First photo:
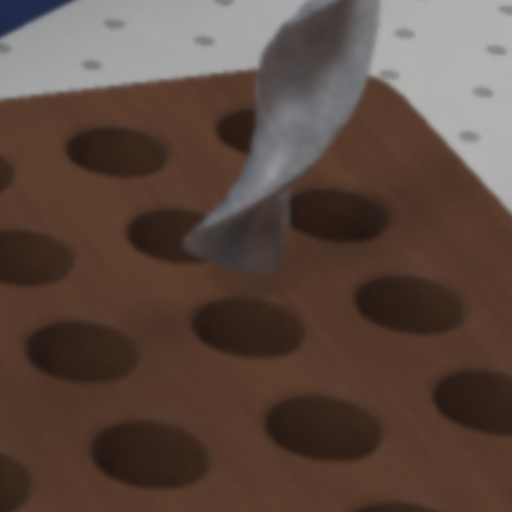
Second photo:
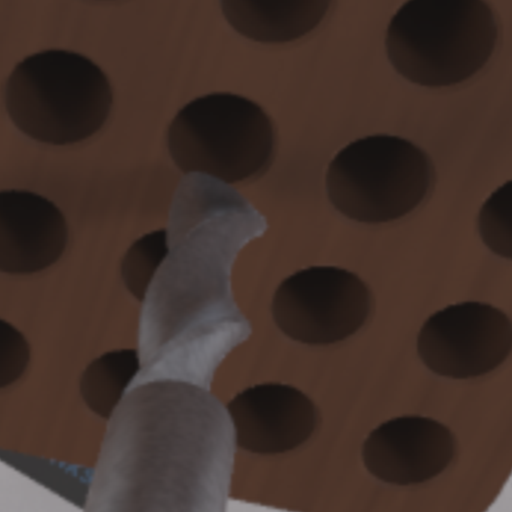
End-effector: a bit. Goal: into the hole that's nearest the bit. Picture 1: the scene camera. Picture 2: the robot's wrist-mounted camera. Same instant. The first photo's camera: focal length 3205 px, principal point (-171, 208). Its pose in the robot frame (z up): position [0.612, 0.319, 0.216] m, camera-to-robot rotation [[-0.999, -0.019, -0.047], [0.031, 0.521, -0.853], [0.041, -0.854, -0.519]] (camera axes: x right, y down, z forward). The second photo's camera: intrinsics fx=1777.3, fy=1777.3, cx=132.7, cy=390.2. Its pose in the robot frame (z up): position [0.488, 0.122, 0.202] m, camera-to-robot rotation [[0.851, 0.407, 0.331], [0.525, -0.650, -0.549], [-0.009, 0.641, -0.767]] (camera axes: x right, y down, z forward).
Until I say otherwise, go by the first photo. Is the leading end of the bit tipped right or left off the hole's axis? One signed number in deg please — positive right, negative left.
-14
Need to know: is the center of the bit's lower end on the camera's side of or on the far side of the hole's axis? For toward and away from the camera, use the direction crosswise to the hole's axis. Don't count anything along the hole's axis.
far side
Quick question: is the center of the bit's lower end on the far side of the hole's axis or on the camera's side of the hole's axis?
far side
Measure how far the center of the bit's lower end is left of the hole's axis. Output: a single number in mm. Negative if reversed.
3
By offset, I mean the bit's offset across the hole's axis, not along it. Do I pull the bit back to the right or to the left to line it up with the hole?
right
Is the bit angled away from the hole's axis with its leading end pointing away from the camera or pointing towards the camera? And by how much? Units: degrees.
5° away
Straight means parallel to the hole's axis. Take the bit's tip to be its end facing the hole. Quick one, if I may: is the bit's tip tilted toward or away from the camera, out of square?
Away
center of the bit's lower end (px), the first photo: (230, 255)
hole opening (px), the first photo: (249, 323)
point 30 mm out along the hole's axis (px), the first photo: (281, 77)
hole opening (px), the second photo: (220, 142)
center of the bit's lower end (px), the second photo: (221, 204)
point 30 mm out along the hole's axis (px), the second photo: (229, 302)
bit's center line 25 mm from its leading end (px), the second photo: (202, 294)
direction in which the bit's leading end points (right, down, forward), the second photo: [0.12, -0.45, 0.89]
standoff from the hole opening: 6 mm
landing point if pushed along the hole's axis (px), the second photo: (219, 173)
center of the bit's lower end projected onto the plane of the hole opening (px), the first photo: (224, 305)
